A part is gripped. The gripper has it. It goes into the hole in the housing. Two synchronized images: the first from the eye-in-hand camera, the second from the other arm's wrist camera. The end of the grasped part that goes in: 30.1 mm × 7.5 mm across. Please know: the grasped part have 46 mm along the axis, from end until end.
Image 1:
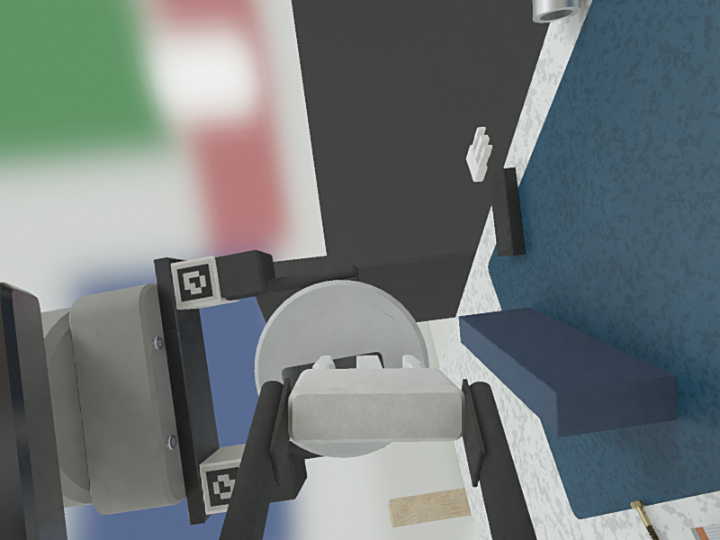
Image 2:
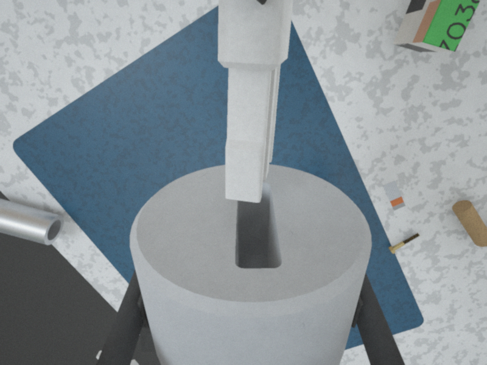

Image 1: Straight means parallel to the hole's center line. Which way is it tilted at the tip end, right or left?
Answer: left

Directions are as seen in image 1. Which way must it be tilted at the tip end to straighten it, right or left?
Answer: right

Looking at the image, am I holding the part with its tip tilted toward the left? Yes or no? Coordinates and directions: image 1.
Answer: Yes

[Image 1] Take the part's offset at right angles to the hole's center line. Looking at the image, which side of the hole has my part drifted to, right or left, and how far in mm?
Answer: Right, 11 mm

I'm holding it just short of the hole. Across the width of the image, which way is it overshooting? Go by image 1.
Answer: To the right.

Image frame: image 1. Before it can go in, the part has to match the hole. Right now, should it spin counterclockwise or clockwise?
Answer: counterclockwise

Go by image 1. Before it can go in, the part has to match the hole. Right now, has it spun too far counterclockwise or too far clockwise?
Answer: clockwise

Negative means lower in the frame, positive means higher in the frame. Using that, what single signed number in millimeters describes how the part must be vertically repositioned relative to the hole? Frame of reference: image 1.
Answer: -3 mm

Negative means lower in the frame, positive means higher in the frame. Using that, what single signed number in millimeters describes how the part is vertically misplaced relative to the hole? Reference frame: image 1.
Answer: +3 mm

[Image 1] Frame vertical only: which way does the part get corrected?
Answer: Toward the bottom

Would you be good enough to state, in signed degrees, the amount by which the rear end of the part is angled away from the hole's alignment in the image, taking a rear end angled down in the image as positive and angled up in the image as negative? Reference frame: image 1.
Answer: +2°

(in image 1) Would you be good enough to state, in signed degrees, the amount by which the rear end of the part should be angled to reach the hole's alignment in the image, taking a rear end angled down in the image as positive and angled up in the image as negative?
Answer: -2°

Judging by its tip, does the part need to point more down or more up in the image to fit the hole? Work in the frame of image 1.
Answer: down
